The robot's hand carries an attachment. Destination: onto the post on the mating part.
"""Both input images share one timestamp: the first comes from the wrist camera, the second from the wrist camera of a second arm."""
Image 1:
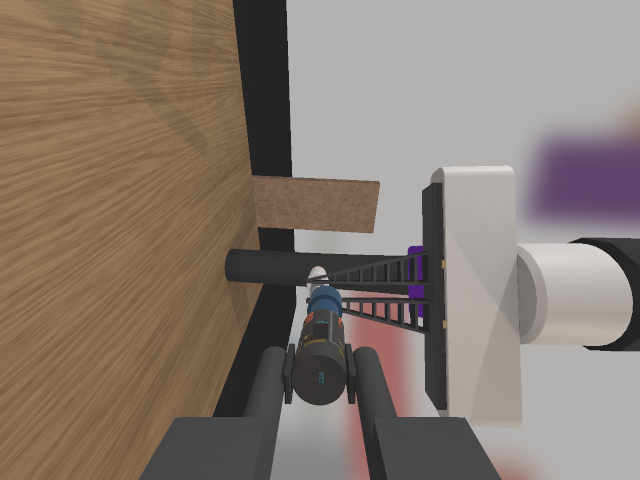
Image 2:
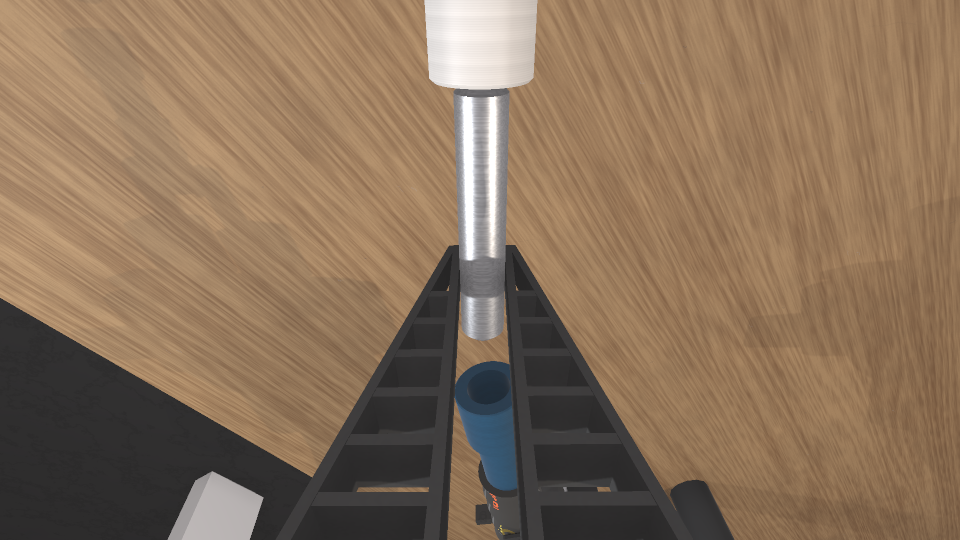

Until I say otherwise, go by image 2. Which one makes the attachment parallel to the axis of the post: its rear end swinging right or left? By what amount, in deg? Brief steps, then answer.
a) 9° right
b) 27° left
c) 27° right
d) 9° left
Leading end at [488, 386]
50 mm back along its center line: [515, 499]
If it were straight, that would be at [488, 510]
The difference has a component of 27.1 px right
At about 3.42 px/mm, that's 27.1 / 3.42 = 7.9 mm
Its rear end leans asin(7.9 / 50) = 9° that way, so its leading end points left
Final answer: d
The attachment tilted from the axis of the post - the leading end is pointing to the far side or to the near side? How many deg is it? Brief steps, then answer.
Leading end at [488, 386]
50 mm back along its center line: [515, 499]
If it were straight, that would be at [488, 510]
The difference has a component of 9.2 px to the far side
At about 3.28 px/mm, that's 9.2 / 3.28 = 2.8 mm
Its rear end leans asin(2.8 / 50) = 3° that way, so its leading end points to the near side
Final answer: 3° to the near side
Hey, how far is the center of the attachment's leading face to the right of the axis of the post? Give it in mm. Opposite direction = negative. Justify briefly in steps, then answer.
Leading end at [488, 386], post at [482, 332]
Gap along the axis ≈ 12.7 mm
Pushed straight on, it lands at [488, 344]
Its miss has a component of 6.0 px right
Scale that way ≈ 4.48 px/mm
Offset = 6.0 / 4.48 = 1.3 mm
Final answer: 1.3
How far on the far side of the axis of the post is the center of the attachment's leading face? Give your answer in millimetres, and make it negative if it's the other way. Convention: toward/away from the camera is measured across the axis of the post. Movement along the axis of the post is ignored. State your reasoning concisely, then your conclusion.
Leading end at [488, 386], post at [482, 332]
Gap along the axis ≈ 12.7 mm
Pushed straight on, it lands at [488, 344]
Its miss has a component of 12.6 px to the near side
Scale that way ≈ 2.92 px/mm
Offset = 12.6 / 2.92 = 4.3 mm
Final answer: -4.3
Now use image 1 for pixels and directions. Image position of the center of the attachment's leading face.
[325, 300]
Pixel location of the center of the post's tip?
[317, 294]
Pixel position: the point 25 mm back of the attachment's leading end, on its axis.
[324, 320]
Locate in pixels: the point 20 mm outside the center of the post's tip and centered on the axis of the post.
[317, 300]
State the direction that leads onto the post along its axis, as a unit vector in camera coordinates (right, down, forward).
[0.00, 0.04, 1.00]
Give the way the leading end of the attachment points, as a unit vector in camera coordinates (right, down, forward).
[0.05, -0.11, 0.99]
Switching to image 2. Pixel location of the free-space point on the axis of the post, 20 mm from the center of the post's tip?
[483, 394]
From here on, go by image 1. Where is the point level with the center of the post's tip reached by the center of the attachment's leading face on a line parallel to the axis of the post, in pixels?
[325, 296]
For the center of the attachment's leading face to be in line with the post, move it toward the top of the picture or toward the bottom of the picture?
up
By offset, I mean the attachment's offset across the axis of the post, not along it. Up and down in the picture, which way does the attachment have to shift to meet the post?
Up
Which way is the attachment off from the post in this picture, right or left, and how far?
Right, 4.3 mm
